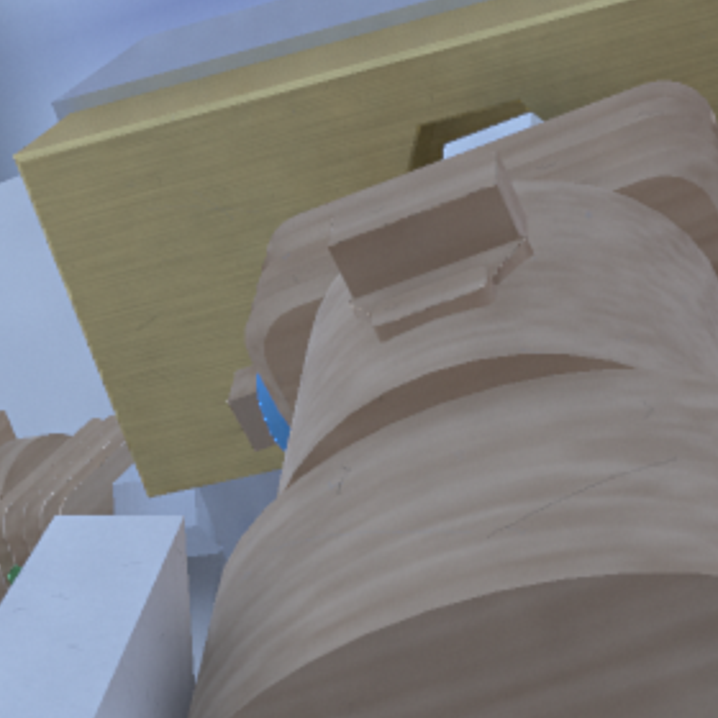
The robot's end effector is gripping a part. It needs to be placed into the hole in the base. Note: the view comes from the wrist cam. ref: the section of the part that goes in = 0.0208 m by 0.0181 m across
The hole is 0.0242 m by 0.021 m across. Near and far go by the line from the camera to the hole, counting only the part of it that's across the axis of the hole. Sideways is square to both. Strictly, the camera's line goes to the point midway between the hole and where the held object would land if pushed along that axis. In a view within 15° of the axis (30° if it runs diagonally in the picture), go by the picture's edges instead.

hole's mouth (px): x=493, y=198
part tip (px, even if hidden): x=517, y=193
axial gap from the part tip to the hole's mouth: 8 mm
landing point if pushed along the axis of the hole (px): x=525, y=174
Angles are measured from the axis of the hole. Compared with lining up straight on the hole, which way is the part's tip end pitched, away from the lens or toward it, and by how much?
Toward the lens, 4.3°
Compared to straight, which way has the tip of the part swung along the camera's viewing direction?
Toward the camera
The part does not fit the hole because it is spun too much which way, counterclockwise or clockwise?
counterclockwise
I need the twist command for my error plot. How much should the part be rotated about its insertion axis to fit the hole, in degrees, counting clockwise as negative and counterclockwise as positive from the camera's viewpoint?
-5.4°
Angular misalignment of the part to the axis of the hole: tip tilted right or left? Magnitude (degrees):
left, 8.5°
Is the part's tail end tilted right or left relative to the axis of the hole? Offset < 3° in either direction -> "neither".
right
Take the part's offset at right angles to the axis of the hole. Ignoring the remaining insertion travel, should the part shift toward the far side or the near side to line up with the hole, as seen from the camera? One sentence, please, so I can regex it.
It should shift toward the far side.
